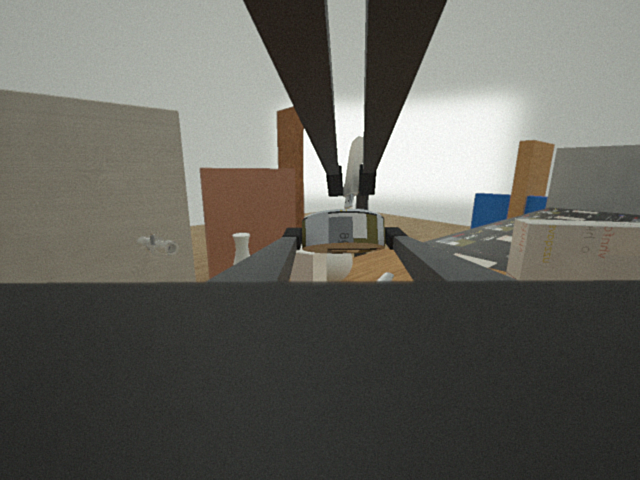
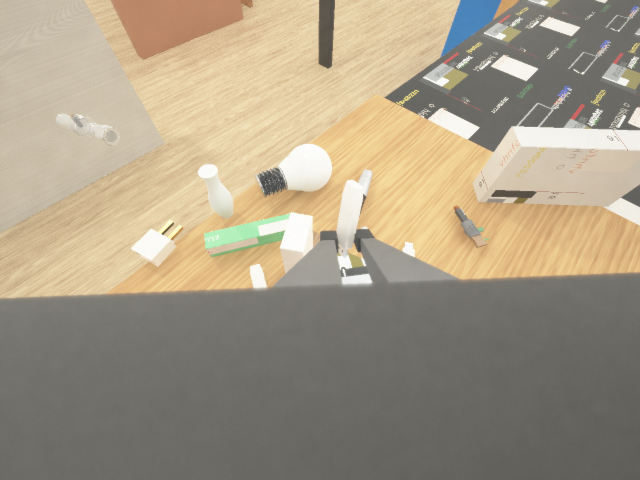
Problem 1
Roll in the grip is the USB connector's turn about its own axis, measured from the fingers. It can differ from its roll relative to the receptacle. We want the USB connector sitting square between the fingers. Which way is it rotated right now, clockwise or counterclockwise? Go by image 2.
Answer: Right now it's rotated counterclockwise, by 28°.
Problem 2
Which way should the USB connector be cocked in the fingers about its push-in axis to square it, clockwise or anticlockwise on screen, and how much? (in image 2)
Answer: clockwise, 28°
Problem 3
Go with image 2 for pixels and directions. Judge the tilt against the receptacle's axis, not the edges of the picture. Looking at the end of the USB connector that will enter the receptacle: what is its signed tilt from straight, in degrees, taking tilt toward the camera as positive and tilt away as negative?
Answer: 2°
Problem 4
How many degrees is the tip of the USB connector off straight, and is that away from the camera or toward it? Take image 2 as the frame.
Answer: 2°, toward the camera
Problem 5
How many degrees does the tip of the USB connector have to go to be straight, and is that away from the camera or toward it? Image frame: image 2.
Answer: 2°, away from the camera
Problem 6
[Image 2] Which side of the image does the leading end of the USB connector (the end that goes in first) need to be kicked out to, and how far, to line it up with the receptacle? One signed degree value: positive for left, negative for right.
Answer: -9°
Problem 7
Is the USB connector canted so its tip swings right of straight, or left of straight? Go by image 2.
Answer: Left
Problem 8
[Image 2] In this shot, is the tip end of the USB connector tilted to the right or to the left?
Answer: It's tilted to the left.
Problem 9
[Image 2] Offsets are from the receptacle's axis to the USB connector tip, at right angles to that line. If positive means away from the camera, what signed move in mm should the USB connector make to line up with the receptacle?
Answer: -5.5 mm
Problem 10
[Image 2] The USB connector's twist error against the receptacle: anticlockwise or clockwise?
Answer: The twist error is anticlockwise.
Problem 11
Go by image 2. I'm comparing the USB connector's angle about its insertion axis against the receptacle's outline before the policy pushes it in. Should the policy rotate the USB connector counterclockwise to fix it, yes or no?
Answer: No.
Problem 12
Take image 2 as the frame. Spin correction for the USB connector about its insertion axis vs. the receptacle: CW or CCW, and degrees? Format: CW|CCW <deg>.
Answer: CW 21
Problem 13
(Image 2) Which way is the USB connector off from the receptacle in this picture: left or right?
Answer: left
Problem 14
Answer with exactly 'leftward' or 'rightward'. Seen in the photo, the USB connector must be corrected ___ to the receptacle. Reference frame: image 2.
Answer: rightward
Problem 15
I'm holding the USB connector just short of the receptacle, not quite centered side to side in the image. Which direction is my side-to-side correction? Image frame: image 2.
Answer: Rightward.
